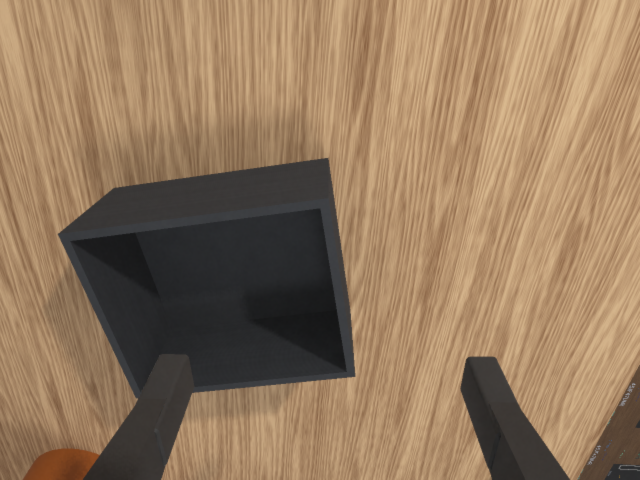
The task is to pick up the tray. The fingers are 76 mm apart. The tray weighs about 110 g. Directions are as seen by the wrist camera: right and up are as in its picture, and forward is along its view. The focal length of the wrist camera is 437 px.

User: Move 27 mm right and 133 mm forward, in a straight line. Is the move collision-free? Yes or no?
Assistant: Yes

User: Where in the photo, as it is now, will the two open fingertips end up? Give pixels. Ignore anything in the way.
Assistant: (304, 303) and (435, 304)
